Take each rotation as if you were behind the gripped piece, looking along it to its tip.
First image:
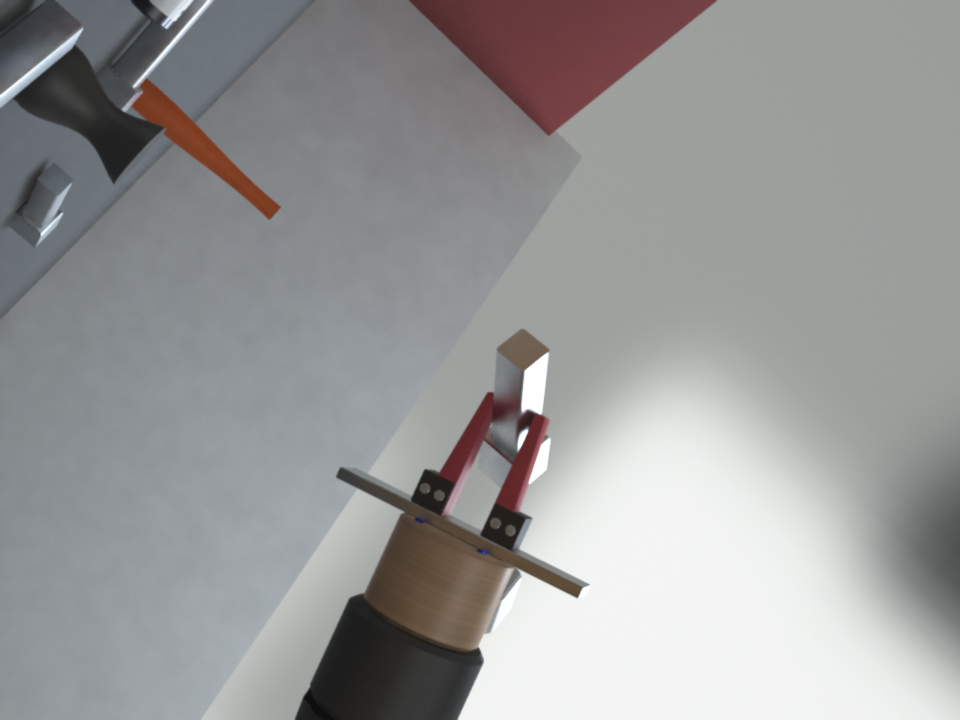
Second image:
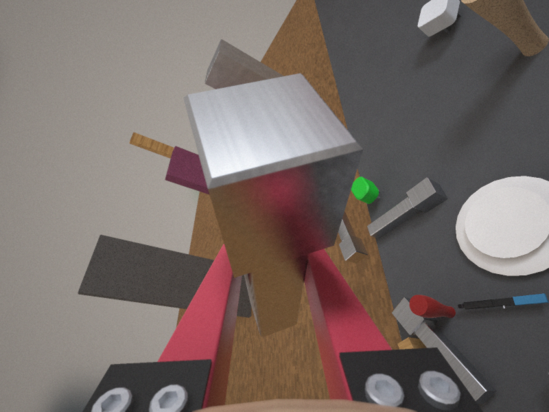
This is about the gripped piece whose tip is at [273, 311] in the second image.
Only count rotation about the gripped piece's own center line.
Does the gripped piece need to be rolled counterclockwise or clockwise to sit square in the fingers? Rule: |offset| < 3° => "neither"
clockwise
